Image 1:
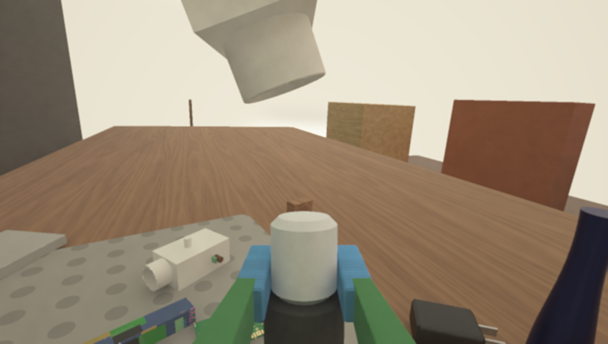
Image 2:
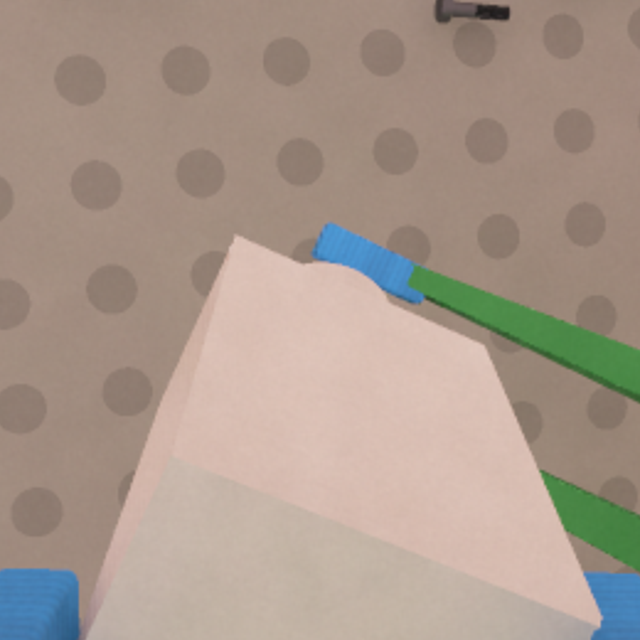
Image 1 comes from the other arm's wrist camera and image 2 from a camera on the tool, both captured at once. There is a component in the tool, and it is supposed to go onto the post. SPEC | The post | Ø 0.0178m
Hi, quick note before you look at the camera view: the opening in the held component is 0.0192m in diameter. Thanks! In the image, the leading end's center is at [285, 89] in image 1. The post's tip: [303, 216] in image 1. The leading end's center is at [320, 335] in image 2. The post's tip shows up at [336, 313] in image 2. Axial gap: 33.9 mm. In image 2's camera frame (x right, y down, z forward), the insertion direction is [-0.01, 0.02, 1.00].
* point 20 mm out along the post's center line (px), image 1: [303, 141]
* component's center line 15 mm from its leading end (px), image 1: [265, 32]
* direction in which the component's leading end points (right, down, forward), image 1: [0.33, 0.92, 0.20]
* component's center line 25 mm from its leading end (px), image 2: [321, 408]
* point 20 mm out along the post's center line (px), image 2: [338, 310]
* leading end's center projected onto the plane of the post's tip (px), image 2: [320, 336]
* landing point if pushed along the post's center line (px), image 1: [285, 215]
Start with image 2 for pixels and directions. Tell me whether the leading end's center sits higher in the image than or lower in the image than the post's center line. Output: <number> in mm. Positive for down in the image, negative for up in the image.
4.2
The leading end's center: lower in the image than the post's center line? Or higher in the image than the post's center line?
lower
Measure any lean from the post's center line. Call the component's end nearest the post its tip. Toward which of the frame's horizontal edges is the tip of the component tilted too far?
Toward the top edge
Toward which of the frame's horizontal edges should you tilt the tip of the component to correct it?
Toward the bottom edge
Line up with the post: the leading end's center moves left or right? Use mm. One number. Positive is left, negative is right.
-3.0
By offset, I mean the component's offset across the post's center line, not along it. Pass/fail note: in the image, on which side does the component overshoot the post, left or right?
Left
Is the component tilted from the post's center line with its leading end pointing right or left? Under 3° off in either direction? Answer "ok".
ok
